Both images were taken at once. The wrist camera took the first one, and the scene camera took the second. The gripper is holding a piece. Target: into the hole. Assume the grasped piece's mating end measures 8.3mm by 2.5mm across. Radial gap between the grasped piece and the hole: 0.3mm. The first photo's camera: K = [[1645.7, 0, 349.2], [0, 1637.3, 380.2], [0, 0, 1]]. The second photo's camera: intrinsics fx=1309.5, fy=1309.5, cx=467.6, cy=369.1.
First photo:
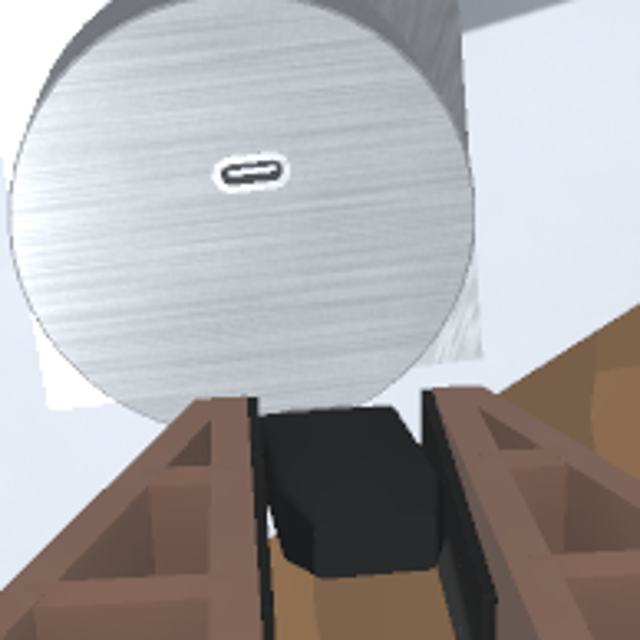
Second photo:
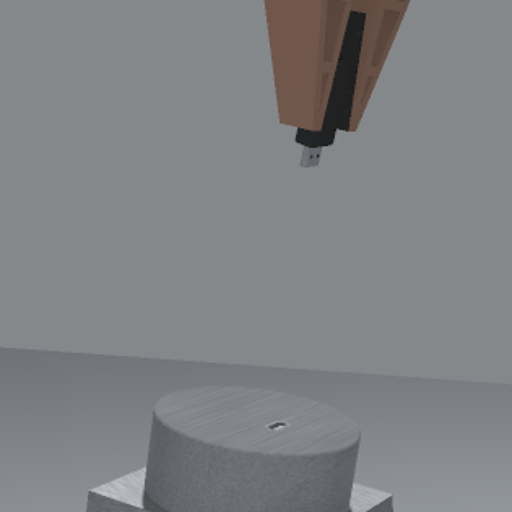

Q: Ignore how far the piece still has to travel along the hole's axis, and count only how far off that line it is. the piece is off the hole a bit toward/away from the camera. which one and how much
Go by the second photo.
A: toward, 3 mm
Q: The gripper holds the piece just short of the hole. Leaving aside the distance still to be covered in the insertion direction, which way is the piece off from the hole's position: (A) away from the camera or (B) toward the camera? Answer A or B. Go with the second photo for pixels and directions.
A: B
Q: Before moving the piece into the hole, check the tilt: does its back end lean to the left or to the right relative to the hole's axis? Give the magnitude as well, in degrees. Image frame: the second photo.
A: 4° right
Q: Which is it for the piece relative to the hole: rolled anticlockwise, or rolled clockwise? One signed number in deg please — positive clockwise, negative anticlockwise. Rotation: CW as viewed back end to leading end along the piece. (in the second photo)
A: 4
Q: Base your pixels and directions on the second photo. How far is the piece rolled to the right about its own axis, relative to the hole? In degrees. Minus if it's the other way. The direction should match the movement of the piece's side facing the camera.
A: -4
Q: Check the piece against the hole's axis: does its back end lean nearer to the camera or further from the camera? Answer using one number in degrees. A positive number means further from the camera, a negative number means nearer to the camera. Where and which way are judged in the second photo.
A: -8
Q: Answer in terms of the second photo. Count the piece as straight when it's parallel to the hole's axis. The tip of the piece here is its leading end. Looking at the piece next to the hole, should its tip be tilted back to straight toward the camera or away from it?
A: Its tip should be tilted back toward the camera.
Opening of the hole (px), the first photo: (252, 172)
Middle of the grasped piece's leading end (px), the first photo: (316, 419)
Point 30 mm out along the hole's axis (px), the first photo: (258, 239)
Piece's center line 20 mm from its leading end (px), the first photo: (348, 488)
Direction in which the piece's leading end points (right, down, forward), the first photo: [-0.15, -0.27, 0.95]
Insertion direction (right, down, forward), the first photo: [-0.08, -0.40, 0.91]
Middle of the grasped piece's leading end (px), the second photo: (309, 165)
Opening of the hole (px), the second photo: (277, 425)
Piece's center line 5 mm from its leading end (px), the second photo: (312, 149)
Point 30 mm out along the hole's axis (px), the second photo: (290, 337)
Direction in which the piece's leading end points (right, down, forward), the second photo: [-0.26, 0.90, 0.36]
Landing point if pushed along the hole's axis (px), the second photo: (271, 428)
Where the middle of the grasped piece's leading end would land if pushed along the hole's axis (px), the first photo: (278, 170)
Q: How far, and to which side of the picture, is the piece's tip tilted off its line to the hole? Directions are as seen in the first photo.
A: 5° to the left
